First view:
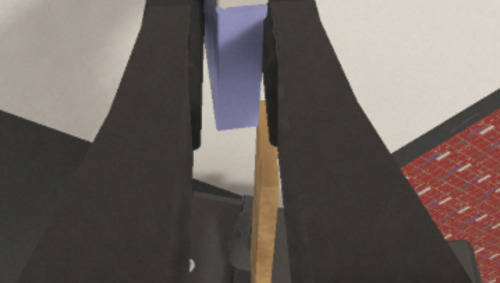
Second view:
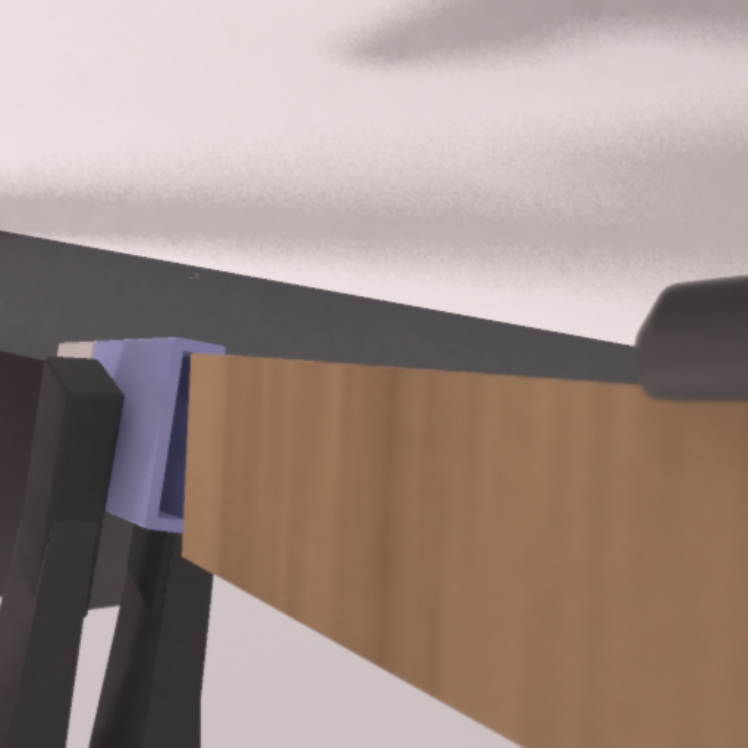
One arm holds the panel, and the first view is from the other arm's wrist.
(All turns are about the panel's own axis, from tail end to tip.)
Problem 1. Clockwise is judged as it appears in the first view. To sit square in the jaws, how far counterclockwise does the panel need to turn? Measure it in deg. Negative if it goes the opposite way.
-9

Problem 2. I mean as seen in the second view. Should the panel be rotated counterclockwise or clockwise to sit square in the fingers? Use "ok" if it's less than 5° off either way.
Counterclockwise

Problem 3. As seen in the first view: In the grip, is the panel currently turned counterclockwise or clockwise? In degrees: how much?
Counterclockwise, 9°

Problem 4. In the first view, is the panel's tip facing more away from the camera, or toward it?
Toward

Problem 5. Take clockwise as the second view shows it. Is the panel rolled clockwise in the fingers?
Yes

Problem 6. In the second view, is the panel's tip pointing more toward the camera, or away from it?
Away
